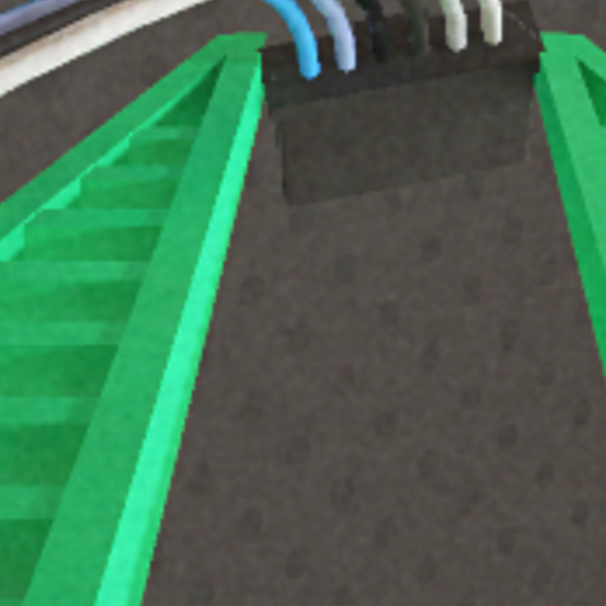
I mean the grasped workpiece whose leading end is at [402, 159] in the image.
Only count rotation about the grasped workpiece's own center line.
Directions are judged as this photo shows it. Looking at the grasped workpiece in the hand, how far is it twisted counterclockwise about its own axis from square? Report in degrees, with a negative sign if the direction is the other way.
13
